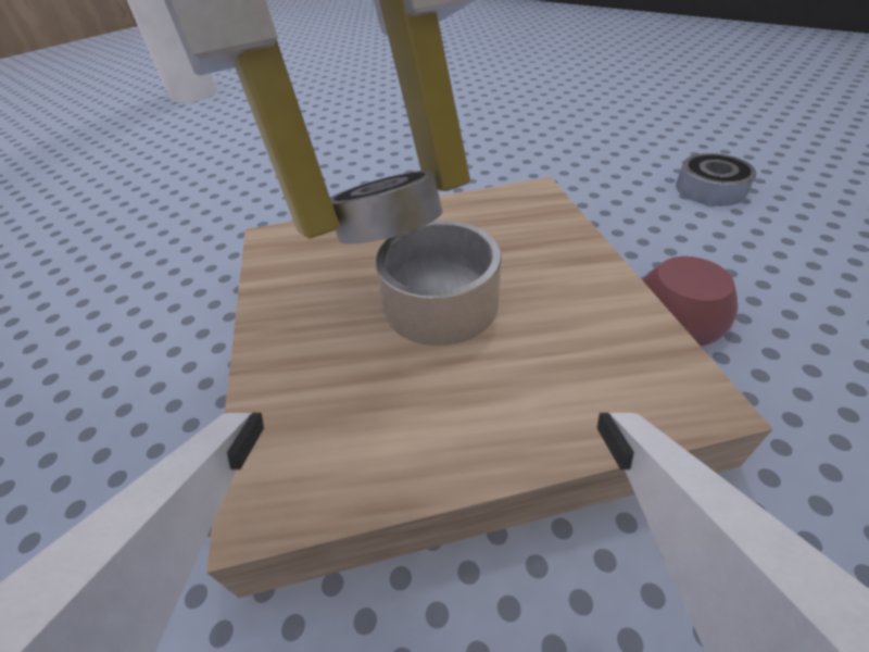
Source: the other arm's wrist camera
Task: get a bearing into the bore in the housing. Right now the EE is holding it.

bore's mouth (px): (437, 254)
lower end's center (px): (390, 224)
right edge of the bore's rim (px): (490, 249)
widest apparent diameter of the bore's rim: 106 px
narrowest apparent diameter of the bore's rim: 64 px
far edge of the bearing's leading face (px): (393, 212)
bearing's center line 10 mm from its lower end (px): (382, 196)
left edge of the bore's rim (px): (384, 260)
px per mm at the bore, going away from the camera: 1.6
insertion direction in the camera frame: [0.06, 0.70, 0.71]
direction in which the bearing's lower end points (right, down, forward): [0.24, 0.87, 0.42]
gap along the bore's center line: 11 mm
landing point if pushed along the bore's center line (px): (393, 250)
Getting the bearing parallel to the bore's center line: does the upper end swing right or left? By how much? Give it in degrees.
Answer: right, 9.0°
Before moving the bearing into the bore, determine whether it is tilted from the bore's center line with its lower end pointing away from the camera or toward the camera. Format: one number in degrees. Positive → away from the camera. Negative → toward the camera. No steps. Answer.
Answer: -19.8
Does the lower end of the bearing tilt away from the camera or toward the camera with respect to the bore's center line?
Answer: toward
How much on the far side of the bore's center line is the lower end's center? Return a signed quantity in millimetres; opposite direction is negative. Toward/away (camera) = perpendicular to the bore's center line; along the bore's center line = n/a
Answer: +6
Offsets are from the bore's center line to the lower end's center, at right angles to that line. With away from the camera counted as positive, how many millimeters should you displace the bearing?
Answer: -6 mm
